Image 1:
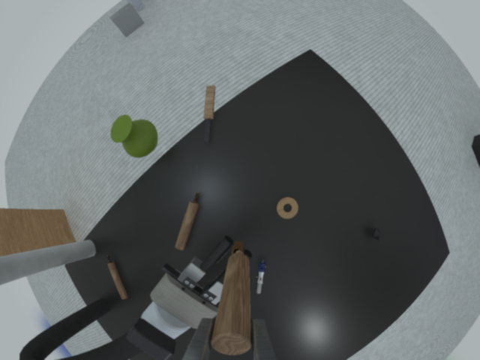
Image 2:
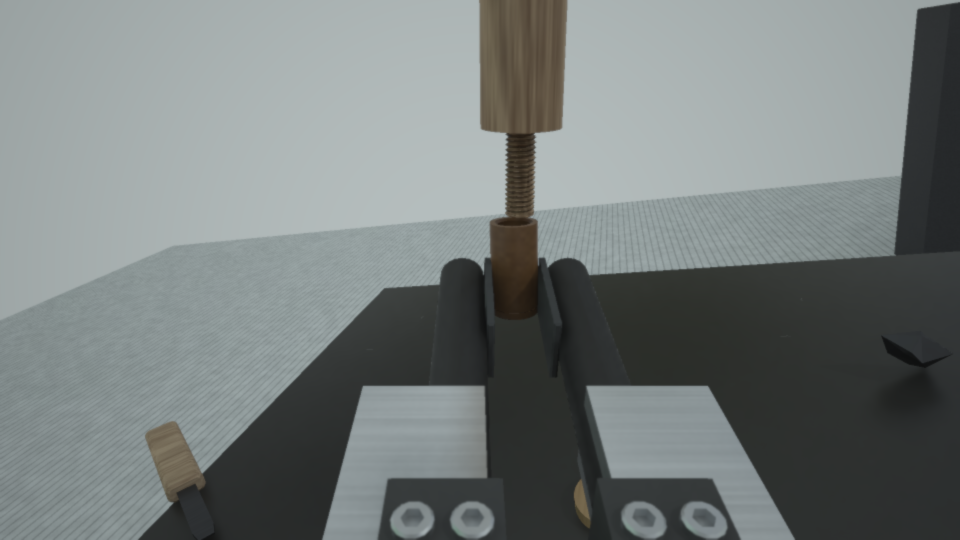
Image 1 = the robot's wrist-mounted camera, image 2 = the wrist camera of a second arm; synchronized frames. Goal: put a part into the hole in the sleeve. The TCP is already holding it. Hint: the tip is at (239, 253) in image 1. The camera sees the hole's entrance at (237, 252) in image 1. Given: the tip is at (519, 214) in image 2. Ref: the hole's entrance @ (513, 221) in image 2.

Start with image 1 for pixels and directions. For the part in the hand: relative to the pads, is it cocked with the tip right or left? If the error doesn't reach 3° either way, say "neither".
neither
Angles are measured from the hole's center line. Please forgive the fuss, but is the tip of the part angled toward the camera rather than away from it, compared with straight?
Yes
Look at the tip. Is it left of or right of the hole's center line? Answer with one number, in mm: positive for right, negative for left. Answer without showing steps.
2
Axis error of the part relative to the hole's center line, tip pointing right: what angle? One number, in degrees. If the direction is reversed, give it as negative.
1
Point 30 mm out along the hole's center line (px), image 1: (236, 263)
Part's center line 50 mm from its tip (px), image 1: (237, 276)
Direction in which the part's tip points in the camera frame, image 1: [0.03, -0.02, 1.00]
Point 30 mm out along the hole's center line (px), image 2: (511, 103)
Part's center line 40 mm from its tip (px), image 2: (522, 52)
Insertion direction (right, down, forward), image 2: [0.04, 0.95, 0.31]
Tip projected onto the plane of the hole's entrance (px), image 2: (519, 220)
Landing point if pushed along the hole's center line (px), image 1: (239, 252)
